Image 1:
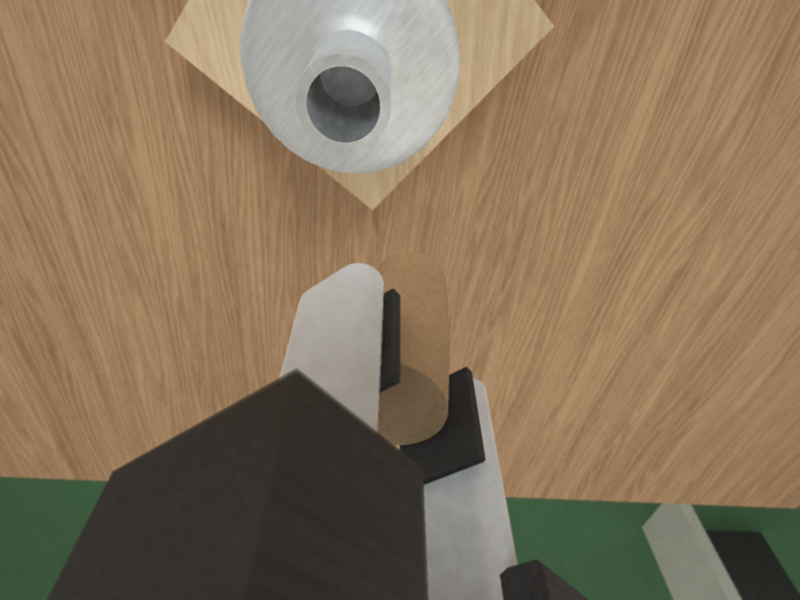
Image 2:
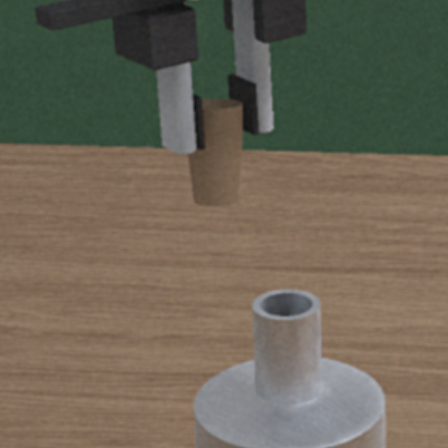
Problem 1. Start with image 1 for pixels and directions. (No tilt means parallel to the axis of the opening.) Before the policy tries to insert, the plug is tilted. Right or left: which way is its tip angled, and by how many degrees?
Right, 9 degrees

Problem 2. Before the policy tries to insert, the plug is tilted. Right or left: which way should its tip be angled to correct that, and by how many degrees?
Left, 9 degrees

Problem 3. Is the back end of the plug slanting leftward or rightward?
It slants leftward.

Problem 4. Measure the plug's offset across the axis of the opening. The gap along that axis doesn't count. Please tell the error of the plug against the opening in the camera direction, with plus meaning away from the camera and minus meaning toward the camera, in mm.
+22 mm

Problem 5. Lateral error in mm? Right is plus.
17 mm

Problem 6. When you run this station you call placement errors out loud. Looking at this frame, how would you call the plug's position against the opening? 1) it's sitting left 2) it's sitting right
2
